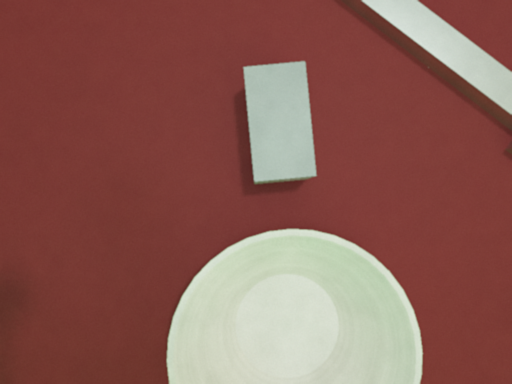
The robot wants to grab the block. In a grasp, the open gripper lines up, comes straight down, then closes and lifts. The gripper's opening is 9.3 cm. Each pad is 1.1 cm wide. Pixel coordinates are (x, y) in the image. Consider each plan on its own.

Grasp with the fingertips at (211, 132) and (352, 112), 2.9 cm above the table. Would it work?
Yes

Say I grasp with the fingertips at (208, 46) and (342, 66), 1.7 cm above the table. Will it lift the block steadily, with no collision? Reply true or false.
false

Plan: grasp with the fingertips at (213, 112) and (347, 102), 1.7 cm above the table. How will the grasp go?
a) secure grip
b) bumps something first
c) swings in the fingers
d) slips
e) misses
a

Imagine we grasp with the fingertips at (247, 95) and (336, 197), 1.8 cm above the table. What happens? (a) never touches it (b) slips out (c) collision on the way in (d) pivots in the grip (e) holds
c

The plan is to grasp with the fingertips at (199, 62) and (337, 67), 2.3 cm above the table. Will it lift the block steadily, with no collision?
No

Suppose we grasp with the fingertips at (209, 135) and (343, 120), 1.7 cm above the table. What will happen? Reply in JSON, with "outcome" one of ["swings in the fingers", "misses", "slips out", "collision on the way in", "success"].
{"outcome": "success"}
